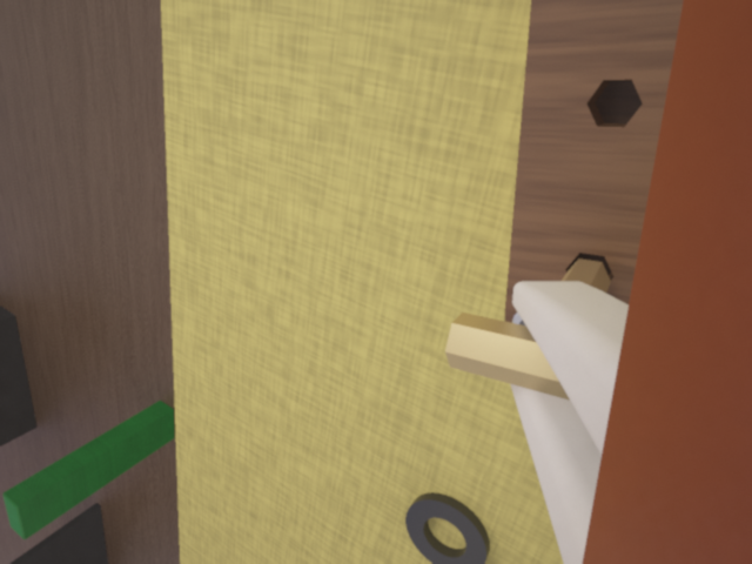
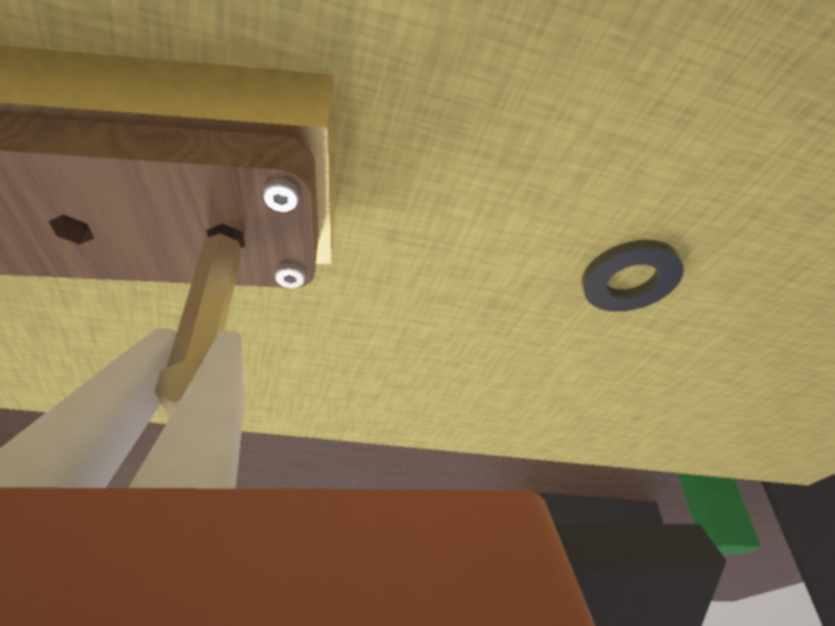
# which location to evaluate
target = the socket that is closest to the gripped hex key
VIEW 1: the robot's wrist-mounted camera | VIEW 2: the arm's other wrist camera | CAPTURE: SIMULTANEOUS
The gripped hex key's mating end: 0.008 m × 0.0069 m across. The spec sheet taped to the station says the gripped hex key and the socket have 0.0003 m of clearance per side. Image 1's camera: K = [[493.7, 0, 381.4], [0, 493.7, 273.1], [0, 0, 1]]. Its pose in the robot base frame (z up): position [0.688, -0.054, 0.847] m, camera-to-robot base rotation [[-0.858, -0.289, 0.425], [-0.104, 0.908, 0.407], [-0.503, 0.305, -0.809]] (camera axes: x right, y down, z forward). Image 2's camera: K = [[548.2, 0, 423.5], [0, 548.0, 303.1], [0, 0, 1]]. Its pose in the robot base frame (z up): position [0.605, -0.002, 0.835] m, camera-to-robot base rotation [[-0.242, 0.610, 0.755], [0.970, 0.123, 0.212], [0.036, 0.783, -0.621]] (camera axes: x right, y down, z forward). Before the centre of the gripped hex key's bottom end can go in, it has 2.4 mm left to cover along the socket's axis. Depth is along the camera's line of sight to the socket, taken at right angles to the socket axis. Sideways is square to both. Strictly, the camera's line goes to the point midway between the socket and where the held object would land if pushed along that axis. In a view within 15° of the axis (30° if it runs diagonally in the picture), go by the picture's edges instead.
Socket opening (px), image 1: (589, 273)
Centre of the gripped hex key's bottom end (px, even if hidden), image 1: (588, 277)
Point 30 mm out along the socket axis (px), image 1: (554, 337)
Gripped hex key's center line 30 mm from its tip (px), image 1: (552, 345)
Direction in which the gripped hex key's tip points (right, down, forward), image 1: [0.50, -0.31, 0.81]
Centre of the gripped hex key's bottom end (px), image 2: (223, 245)
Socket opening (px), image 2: (225, 238)
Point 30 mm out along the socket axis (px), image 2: (194, 357)
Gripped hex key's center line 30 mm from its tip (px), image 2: (191, 369)
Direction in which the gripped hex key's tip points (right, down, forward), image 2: [-0.04, -0.78, 0.62]
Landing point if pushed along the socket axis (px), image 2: (225, 237)
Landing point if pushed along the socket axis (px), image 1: (590, 273)
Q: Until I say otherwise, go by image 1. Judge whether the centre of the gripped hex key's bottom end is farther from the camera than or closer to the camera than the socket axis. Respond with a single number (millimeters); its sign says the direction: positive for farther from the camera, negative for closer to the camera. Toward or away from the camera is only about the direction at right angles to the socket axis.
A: 0
